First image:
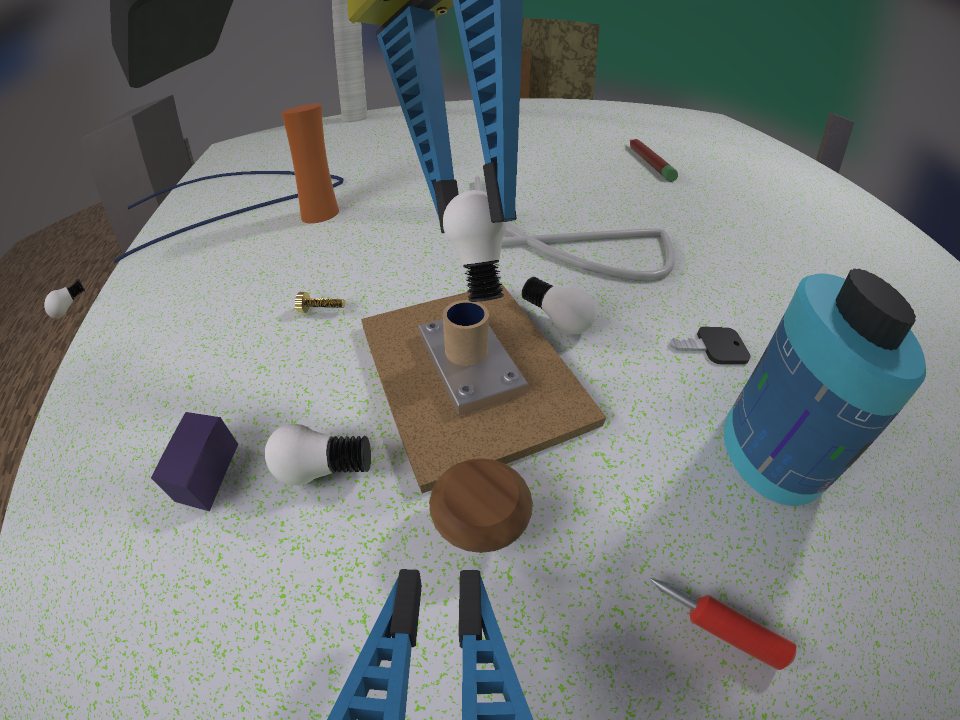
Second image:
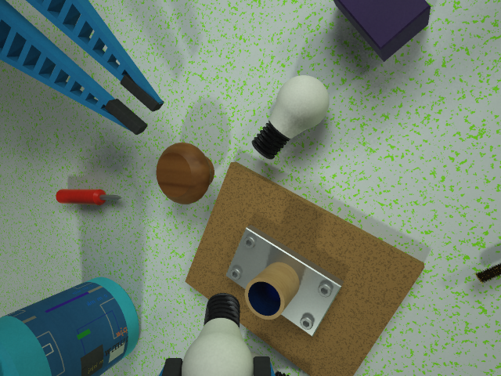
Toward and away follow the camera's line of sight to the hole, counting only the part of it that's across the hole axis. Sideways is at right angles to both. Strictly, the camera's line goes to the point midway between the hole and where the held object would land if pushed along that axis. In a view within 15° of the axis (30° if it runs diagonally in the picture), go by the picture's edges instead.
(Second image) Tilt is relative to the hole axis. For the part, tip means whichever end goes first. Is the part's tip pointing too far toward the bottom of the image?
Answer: No
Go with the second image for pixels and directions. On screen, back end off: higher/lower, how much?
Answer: Lower, 30°
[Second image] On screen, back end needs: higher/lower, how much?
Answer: Higher, 30°
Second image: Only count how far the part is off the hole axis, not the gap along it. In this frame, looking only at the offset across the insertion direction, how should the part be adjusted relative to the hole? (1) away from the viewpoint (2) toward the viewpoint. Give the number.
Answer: 2
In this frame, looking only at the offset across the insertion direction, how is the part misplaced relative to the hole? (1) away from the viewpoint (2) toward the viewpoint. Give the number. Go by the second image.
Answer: 1
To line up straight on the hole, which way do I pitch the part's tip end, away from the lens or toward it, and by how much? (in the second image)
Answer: Toward the lens, 7°
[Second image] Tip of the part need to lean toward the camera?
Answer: Yes
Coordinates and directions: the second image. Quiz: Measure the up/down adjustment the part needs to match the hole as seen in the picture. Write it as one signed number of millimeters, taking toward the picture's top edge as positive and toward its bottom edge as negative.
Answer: -9.6 mm
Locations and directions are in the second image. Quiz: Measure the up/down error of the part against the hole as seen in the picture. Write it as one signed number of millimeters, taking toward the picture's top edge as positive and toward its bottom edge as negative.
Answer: +9.6 mm
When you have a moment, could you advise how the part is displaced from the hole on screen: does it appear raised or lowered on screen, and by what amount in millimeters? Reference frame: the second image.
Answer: Raised, 9.6 mm
